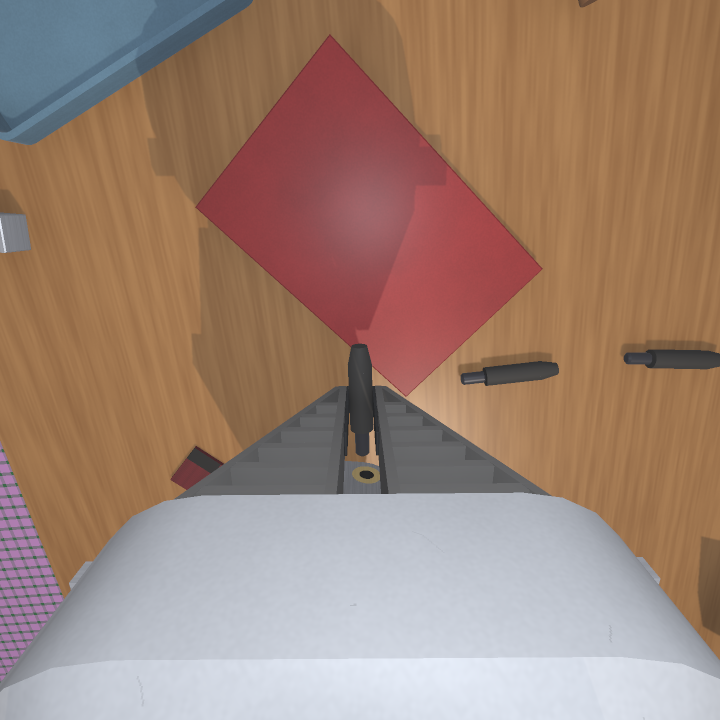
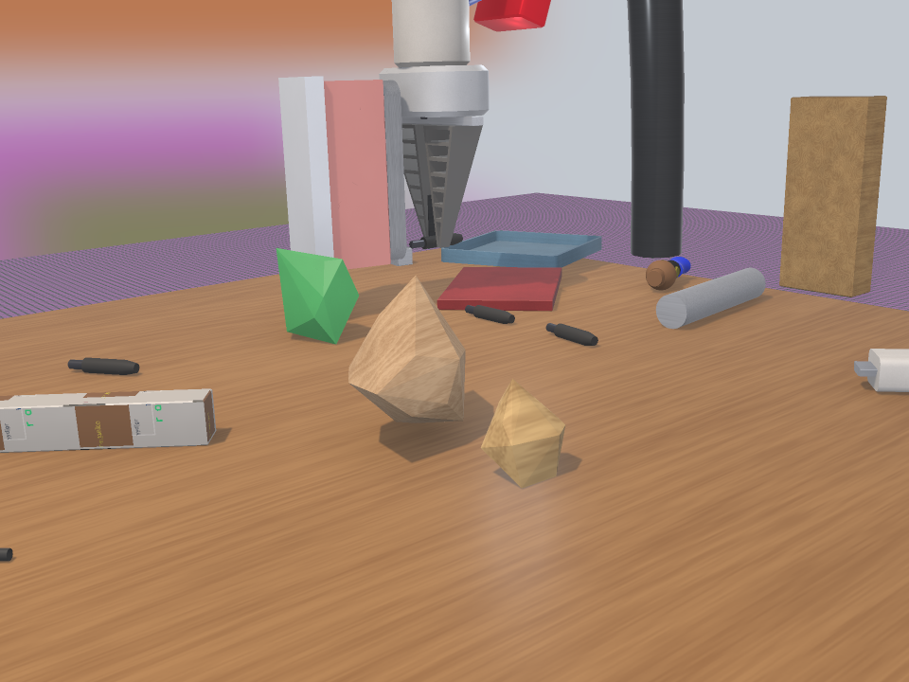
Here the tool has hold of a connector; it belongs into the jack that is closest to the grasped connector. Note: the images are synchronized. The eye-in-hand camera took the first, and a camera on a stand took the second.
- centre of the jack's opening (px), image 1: [366, 474]
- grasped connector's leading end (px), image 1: [362, 453]
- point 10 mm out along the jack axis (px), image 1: [369, 452]
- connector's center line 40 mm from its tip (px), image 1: [359, 356]
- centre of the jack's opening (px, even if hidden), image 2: [400, 246]
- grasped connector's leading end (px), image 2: [410, 244]
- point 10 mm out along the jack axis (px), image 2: [413, 245]
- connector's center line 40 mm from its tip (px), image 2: [456, 238]
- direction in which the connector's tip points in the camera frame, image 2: [-0.81, 0.17, -0.56]
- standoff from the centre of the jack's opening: 9.3 mm
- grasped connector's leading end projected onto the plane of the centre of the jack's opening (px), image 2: [398, 246]
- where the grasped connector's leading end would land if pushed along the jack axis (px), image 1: [360, 474]
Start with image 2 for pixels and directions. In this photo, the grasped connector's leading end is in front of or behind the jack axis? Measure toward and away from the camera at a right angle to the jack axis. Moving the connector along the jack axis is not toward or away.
behind
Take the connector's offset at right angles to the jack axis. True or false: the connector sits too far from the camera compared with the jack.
True
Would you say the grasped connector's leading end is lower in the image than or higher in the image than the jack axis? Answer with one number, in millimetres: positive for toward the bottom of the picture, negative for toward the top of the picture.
-0.4
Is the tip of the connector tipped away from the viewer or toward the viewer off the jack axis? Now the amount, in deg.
toward, 7 deg
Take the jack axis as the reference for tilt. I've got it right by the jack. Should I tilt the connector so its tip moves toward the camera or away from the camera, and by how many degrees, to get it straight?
Tip away from the camera, 7°
